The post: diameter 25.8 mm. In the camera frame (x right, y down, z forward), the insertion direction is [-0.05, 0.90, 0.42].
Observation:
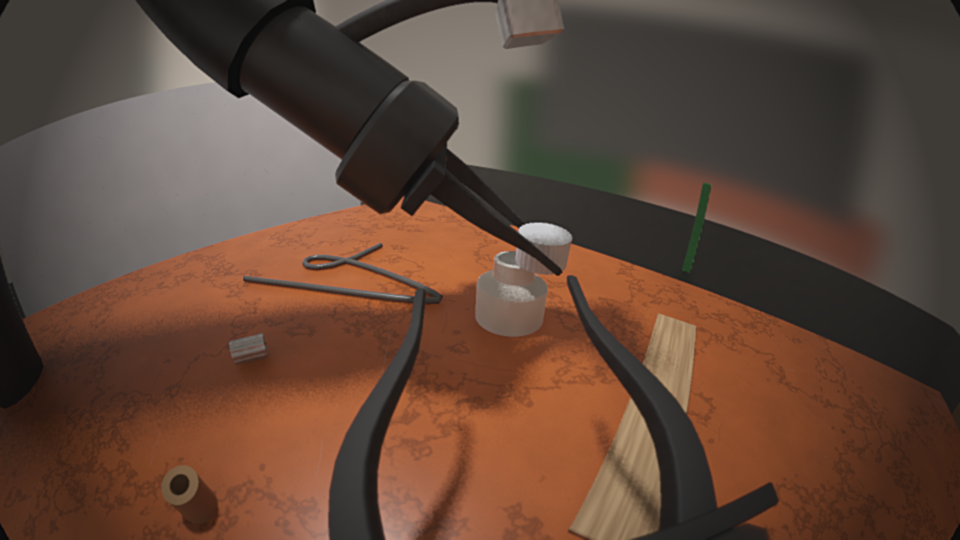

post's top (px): [515, 258]
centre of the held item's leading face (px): [541, 261]
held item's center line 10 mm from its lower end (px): [543, 246]
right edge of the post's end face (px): [535, 261]
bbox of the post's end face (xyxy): [495, 251, 535, 267]
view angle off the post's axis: 67°
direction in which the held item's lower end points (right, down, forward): [-0.05, 0.86, 0.51]
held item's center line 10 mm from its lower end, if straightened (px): [543, 245]
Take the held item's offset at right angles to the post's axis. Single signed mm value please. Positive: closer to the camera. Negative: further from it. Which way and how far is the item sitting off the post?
3.5
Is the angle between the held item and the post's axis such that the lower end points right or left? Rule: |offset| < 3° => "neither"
neither
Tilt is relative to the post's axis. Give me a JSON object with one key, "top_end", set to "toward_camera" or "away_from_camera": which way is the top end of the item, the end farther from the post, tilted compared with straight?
{"top_end": "toward_camera"}
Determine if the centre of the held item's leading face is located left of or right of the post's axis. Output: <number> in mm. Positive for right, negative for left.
15.9
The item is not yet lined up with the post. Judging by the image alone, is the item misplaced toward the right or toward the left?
Toward the right
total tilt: 5°
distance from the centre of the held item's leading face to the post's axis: 16.3 mm
